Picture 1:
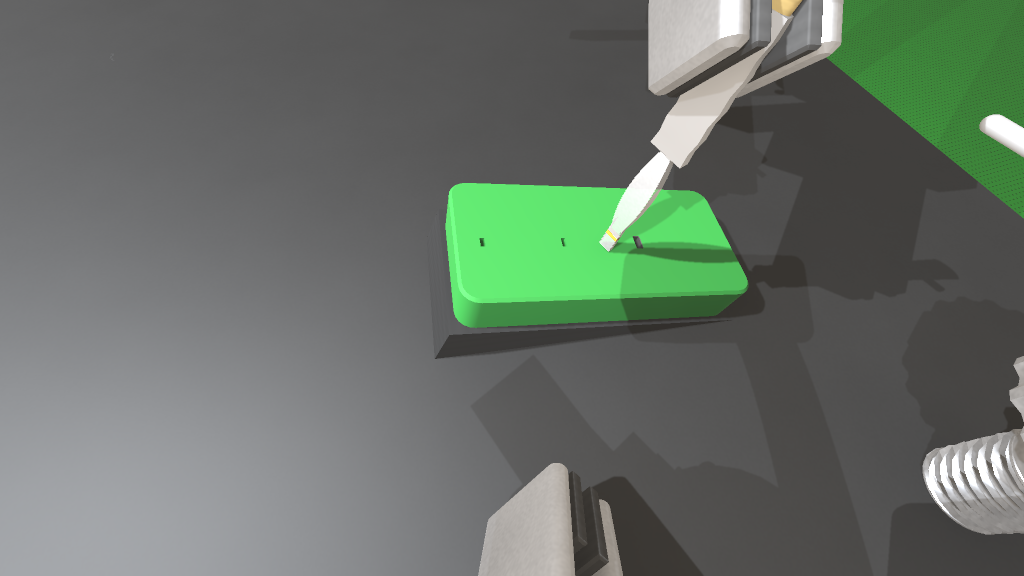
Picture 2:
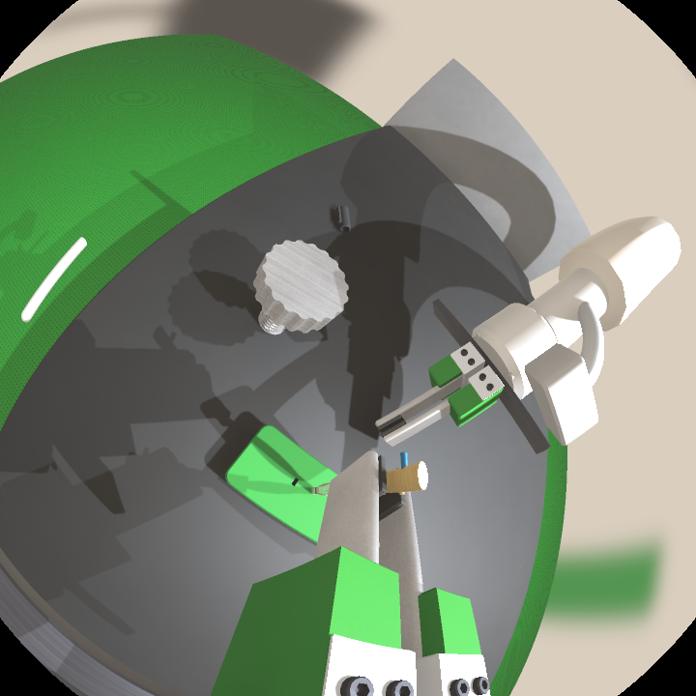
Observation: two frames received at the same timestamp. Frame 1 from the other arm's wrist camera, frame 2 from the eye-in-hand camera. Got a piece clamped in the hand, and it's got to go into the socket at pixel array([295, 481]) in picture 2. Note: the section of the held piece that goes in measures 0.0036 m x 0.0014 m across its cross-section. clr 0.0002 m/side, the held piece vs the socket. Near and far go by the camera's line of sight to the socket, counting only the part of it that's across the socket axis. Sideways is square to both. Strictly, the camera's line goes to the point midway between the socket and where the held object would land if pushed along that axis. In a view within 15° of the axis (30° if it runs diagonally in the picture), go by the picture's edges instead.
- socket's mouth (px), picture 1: [638, 242]
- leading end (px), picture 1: [605, 246]
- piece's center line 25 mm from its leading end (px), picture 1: [649, 181]
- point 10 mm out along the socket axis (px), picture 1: [655, 218]
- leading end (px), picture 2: [313, 490]
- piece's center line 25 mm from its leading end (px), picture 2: [333, 489]
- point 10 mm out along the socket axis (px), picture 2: [300, 481]
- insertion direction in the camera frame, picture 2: [-0.44, 0.45, 0.78]
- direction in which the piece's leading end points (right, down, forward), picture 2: [-0.47, 0.48, 0.74]
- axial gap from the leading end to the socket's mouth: 0.3 mm
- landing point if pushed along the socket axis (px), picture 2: [312, 490]
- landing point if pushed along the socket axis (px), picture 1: [605, 246]
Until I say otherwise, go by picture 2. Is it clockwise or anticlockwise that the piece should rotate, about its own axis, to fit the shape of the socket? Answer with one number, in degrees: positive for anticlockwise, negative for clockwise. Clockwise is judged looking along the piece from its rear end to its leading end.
-31
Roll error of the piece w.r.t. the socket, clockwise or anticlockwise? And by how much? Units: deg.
31 degrees anticlockwise
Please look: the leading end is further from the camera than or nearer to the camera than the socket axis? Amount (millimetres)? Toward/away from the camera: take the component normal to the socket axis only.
9.5 mm further
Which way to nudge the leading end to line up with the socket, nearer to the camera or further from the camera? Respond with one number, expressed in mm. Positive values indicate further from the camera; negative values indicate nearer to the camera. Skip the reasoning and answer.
-9.5
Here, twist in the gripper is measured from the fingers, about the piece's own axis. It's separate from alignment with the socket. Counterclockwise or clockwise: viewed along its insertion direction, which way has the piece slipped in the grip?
It has slipped counterclockwise in the grip.
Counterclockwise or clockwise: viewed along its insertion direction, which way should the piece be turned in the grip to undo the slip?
It should be turned clockwise in the grip.
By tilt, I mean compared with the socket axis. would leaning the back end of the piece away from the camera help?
no
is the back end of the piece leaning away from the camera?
yes
